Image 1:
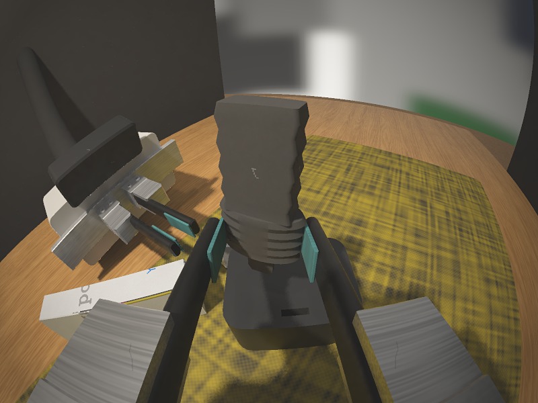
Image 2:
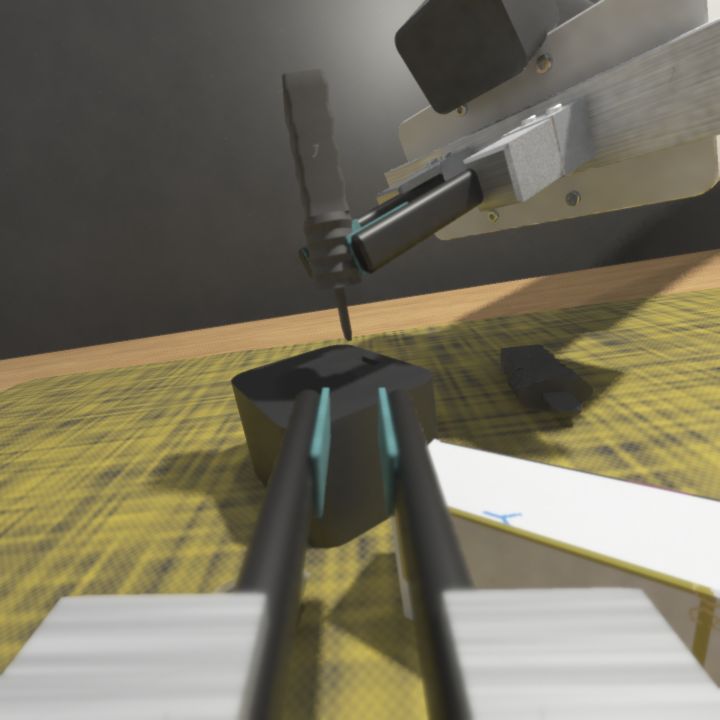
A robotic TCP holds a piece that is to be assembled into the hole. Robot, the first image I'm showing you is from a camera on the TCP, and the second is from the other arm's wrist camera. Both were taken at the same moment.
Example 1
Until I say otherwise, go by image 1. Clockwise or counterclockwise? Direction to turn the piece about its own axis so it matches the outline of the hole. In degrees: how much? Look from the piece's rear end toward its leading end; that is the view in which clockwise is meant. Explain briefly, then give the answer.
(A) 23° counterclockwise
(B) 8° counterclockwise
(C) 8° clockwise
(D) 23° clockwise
Across its leading end, its midline runs from [252, 267] to [269, 273]
Matched to the hole, that would run from [251, 270] to [270, 270]
So it's rolled about 23° clockwise
=> A
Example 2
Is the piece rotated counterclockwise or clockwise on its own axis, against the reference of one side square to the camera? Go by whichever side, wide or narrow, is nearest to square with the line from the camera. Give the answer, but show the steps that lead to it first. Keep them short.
Across its leading end, its midline runs from [252, 267] to [269, 273]
Square to the camera, that would run from [251, 270] to [270, 270]
So it's rolled about 22° clockwise
=> Clockwise
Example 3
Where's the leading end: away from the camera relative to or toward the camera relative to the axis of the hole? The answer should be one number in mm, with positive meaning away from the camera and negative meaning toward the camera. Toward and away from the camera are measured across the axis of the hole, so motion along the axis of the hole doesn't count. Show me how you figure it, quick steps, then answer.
Image 1: leading end at [261, 270], hole at [295, 312]
Image 2: leading end at [348, 338], hole at [367, 360]
Let g be the gap along the axis, d the offset away from image 1's camera, and s the offset to the right in image 1
s ≈ -13.4 mm
In image 1 it looks 15.4 mm out along the axis: 0.41 g + 0.9 d + 0.15 s = 15.4
In image 2 it looks 7.0 mm out along the axis: 0.95 g - 0.16 d + 0.27 s = 7.0
Solving: g = 13.4 mm, d = 13.2 mm
=> 13.2
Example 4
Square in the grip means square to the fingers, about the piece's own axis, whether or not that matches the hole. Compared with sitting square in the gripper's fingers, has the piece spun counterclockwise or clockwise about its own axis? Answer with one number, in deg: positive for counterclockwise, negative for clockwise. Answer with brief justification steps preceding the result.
Across its leading end, its midline runs from [252, 267] to [269, 273]
Square in the fingers, that would run from [251, 270] to [270, 270]
So it's rolled about 22° clockwise
=> -22
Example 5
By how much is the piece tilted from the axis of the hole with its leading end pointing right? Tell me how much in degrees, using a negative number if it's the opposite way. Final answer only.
-4
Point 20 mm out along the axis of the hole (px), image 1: [297, 288]
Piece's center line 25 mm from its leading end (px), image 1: [261, 227]
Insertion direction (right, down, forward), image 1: [0.06, 0.80, 0.60]
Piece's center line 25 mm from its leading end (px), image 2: [332, 251]
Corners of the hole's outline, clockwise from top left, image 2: [354, 358], [362, 356], [381, 362], [373, 365]
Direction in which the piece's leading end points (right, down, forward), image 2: [0.17, 0.96, 0.24]
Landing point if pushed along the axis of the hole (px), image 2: [354, 381]
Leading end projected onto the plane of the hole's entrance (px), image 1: [263, 287]
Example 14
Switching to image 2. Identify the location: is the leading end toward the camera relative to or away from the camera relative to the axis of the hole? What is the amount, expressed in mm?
Toward, 18.1 mm
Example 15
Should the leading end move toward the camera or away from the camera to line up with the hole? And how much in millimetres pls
Away, 18.1 mm
